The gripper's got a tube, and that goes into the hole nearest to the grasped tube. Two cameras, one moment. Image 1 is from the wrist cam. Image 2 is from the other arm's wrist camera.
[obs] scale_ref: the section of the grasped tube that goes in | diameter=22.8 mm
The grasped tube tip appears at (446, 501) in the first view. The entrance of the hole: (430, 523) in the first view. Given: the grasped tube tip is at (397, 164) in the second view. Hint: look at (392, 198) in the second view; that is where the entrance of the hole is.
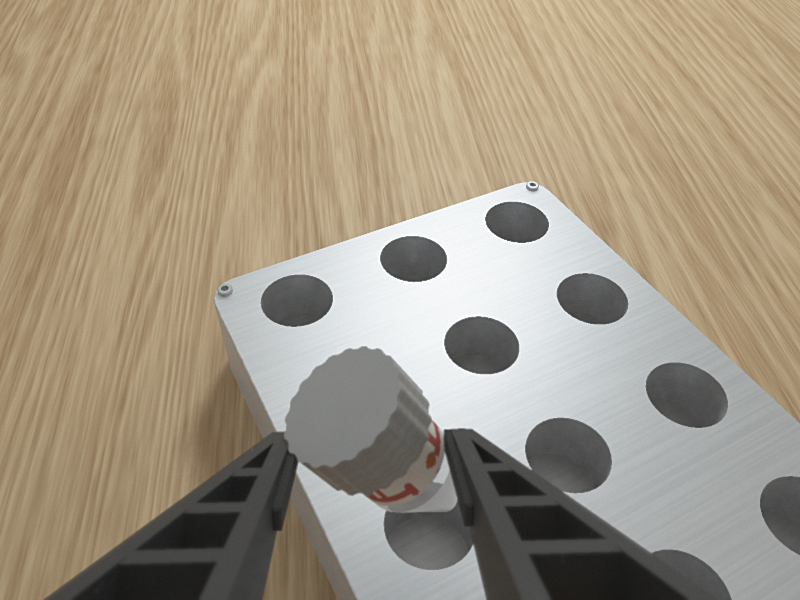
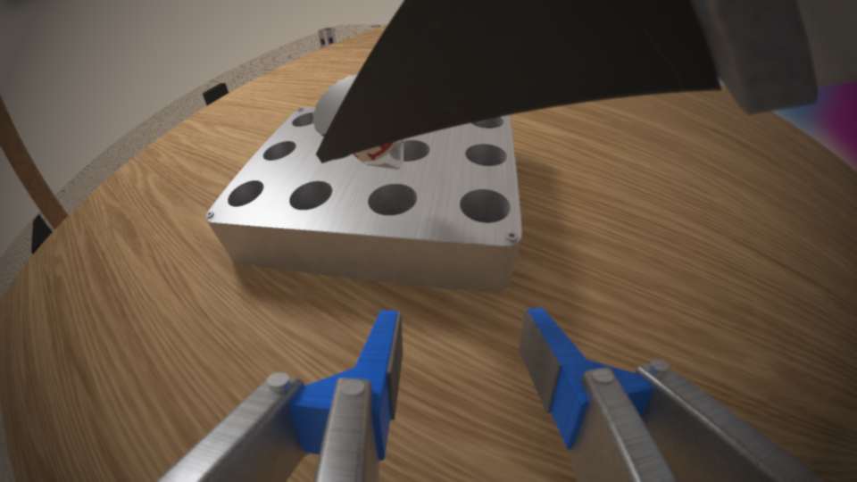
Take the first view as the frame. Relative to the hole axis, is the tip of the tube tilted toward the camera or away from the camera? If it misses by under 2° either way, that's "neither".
Away
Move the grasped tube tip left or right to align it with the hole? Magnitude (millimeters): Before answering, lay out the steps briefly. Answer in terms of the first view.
Tip at (446, 501), hole at (430, 523)
Gap along the axis ≈ 21.5 mm
Pushed straight in, it lands at (441, 538)
Its miss has a component of 12.7 px right
Scale that way ≈ 3.65 px/mm
Offset = 12.7 / 3.65 = 3.5 mm
Final answer: Left, 3.5 mm
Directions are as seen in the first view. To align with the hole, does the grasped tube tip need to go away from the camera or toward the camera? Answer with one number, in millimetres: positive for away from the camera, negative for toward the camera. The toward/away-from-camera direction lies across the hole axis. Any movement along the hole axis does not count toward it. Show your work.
The first view: tip at (446, 501), hole at (430, 523)
The second view: tip at (397, 164), hole at (392, 198)
Let g be the gap along the axis, d the offset away from the first view's camera, and s the offset to the right in the first view
s ≈ 3.5 mm
In the first view it looks 6.0 mm out along the axis: 0.43 g + 0.9 d - 0.02 s = 6.0
In the second view it looks 15.9 mm out along the axis: 0.77 g + 0.52 d + 0.36 s = 15.9
Solving: g = 21.3 mm, d = -3.5 mm
Final answer: 3.5
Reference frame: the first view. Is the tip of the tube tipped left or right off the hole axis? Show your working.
Tip at (446, 501)
30 mm back along its center line: (387, 446)
If it were straight, that would be at (456, 436)
The difference has a component of 67.6 px left
At about 4.52 px/mm, that's 67.6 / 4.52 = 15.0 mm
Its back end leans asin(15.0 / 30) = 30° that way, so its tip points right
Final answer: Right
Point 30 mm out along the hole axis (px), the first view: (436, 468)
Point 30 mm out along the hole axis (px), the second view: (385, 149)
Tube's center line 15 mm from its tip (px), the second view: (384, 148)
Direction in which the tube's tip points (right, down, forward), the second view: [0.33, 0.27, 0.91]
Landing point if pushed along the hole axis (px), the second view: (401, 198)
